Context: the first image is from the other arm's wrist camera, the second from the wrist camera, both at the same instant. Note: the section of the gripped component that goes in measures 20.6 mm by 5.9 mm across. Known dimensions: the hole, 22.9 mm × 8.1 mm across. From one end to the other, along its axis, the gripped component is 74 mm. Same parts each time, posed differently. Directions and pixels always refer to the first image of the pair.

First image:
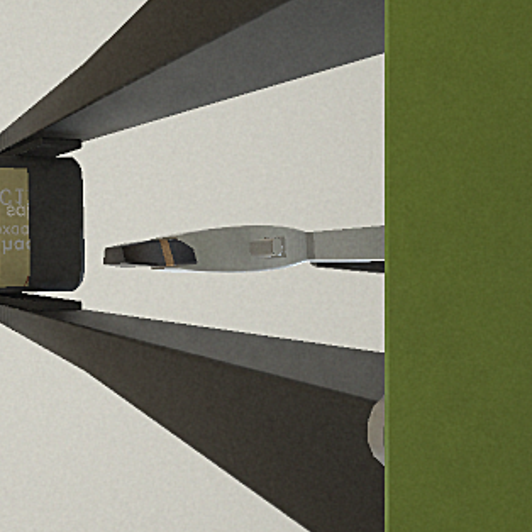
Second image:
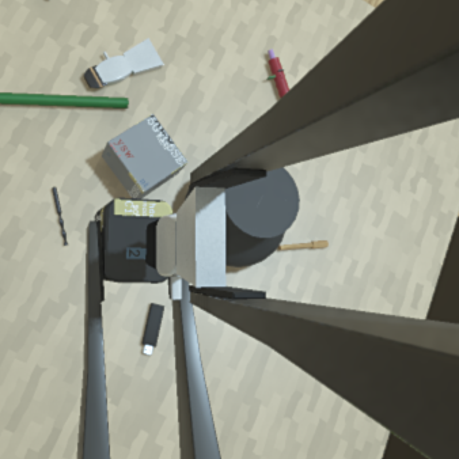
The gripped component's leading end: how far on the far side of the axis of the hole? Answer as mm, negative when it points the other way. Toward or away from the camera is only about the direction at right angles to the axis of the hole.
-2.6
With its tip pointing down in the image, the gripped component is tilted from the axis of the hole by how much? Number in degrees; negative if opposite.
2
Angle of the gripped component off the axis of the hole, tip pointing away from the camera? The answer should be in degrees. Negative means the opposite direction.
-1
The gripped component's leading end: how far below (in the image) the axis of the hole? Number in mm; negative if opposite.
-0.4
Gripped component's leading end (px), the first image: (113, 255)

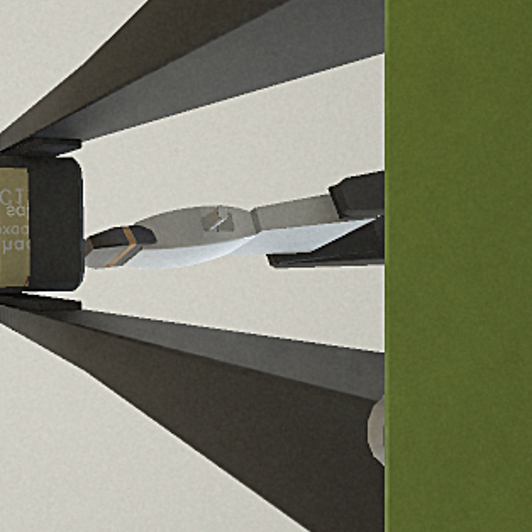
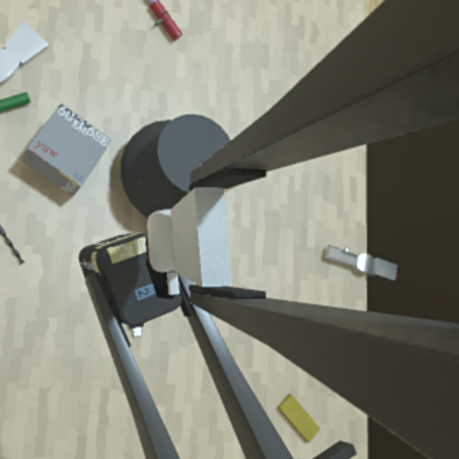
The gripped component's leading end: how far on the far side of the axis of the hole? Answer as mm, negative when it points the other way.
16.3
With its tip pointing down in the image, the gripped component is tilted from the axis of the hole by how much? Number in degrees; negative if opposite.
6
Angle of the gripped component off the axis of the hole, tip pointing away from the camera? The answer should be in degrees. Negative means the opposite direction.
-3
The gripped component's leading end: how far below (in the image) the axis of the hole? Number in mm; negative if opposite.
-1.9
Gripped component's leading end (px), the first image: (83, 249)

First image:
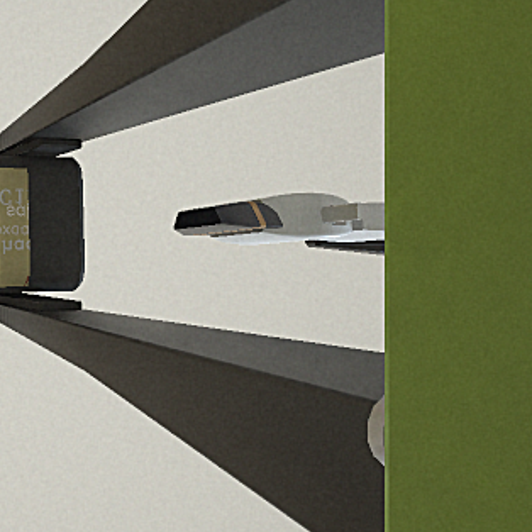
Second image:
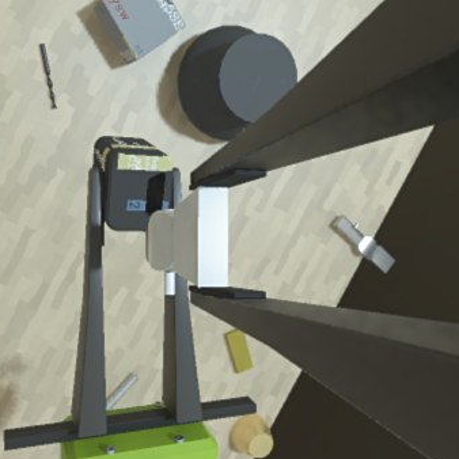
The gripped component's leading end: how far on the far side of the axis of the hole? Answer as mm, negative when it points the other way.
-11.9
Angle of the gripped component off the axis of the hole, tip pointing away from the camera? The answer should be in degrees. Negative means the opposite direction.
-20
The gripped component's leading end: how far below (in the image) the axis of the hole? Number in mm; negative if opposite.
-8.8
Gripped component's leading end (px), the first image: (196, 218)

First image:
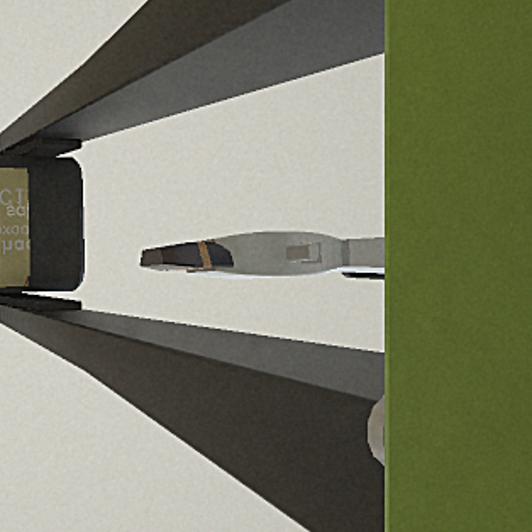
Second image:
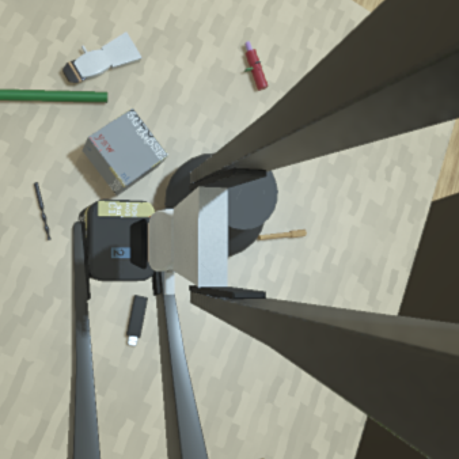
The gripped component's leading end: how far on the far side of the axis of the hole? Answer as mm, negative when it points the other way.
0.0
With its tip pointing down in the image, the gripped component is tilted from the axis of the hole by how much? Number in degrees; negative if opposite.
0
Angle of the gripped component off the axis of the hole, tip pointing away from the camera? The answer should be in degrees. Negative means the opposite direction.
0
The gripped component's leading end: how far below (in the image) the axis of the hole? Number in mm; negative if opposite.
0.0
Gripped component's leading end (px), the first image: (150, 257)
